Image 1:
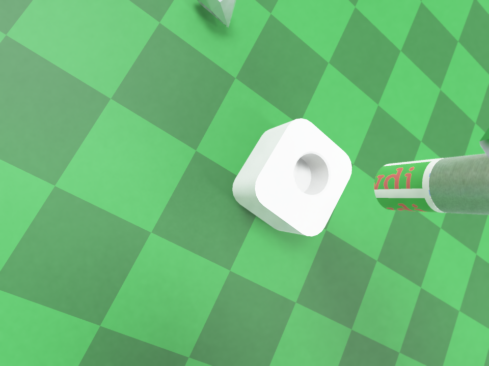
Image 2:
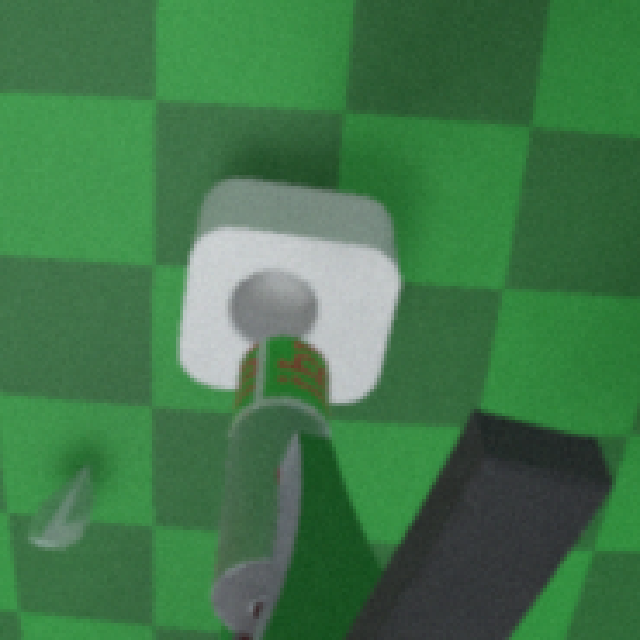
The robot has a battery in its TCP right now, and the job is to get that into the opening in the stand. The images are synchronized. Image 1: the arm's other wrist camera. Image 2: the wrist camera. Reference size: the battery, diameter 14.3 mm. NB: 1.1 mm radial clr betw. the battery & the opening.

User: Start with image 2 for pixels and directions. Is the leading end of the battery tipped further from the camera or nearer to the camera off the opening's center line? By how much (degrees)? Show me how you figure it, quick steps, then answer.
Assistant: If it were straight, the battery would be seen about 34° from end-on
It's seen about 34° from end-on
Its tail end leans 34 - 34 = 0°
=> 0 degrees

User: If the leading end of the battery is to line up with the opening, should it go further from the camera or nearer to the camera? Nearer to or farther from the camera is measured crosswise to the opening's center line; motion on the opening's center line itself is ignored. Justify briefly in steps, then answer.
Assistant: Image 2: leading end at (283, 372), opening at (274, 310)
Image 1: leading end at (390, 187), opening at (312, 174)
Let g be the gap along the axis, d the offset away from image 2's camera, and s the offset to the right in image 2
s ≈ 2.3 mm
In image 2 it looks 9.7 mm out along the axis: 0.52 g + 0.86 d - 0.01 s = 9.7
In image 1 it looks 23.0 mm out along the axis: 0.59 g - 0.67 d - 0.45 s = 23.0
Solving: g = 31.8 mm, d = -7.9 mm
=> Further

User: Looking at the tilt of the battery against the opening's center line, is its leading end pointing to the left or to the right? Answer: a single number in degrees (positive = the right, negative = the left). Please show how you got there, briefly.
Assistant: Leading end at (283, 372)
30 mm back along its center line: (276, 497)
If it were straight, that would be at (276, 497)
The difference has a component of 0.0 px to the right
At about 7.46 px/mm, that's 0.0 / 7.46 = 0.0 mm
Its tail end leans asin(0.0 / 30) = 0° that way
=> 0

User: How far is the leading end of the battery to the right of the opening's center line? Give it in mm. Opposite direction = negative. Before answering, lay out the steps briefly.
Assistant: Leading end at (283, 372), opening at (274, 310)
Gap along the axis ≈ 32.0 mm
Pushed straight in, it lands at (289, 274)
Its miss has a component of 12.8 px to the right
Scale that way ≈ 5.47 px/mm
Offset = 12.8 / 5.47 = 2.3 mm
=> 2.3
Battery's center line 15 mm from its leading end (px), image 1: (435, 185)
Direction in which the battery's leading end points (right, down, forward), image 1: [-0.41, 0.03, 0.91]
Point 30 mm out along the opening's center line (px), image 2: (267, 405)
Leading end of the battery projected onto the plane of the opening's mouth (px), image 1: (325, 188)

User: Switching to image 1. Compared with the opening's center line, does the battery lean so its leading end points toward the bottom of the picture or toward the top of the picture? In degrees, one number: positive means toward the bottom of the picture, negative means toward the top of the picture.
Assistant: 0

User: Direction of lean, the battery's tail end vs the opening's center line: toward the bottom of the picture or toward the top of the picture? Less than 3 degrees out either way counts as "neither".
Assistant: neither

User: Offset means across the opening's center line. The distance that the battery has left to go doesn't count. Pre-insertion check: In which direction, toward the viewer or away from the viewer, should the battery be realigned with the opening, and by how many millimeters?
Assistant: Toward the viewer, 5.5 mm

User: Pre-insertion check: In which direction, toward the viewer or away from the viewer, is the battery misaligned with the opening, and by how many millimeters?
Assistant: Away from the viewer, 5.5 mm
